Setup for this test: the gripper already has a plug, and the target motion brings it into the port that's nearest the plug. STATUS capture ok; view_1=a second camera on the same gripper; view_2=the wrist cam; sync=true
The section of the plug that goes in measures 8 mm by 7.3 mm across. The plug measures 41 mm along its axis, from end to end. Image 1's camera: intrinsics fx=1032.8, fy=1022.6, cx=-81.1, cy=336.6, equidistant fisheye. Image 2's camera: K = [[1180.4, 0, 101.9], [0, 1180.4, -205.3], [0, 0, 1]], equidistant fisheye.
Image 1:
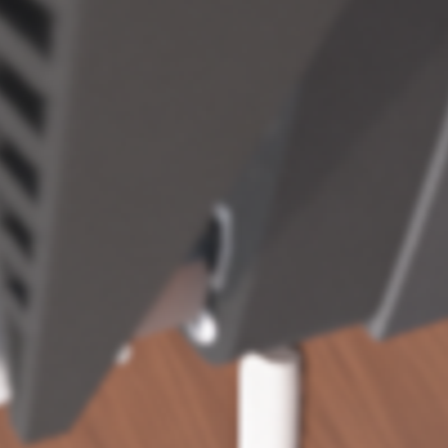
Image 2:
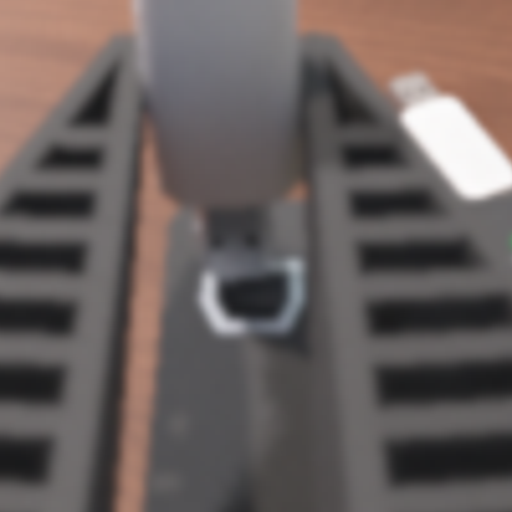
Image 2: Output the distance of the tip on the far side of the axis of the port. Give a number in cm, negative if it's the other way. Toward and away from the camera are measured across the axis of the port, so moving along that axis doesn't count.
0.4
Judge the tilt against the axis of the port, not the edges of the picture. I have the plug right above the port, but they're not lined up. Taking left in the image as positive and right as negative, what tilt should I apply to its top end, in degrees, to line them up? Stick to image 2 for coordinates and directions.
-4°
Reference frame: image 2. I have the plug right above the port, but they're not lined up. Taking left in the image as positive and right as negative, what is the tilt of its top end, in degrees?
4°
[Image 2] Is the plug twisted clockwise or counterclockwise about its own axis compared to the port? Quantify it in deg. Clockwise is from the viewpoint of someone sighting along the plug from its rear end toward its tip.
Counterclockwise, 1 degree
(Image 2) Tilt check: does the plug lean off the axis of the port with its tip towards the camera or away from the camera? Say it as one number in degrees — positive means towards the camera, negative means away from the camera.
0
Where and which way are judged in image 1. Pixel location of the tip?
(187, 271)
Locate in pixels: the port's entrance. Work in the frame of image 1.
(202, 230)
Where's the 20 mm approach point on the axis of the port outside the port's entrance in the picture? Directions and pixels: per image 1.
(42, 265)
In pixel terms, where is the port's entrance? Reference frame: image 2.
(252, 295)
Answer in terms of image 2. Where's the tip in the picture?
(237, 254)
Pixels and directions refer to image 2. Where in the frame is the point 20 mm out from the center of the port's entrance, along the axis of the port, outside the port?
(257, 160)
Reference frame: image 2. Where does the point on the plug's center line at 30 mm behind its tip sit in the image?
(218, 35)
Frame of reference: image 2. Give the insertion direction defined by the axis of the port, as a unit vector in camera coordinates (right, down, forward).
[0.06, 0.91, 0.41]
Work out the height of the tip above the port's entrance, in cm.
0.2 cm
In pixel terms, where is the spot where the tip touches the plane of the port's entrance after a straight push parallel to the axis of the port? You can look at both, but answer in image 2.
(236, 268)
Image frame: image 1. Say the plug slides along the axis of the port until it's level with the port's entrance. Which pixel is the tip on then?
(204, 267)
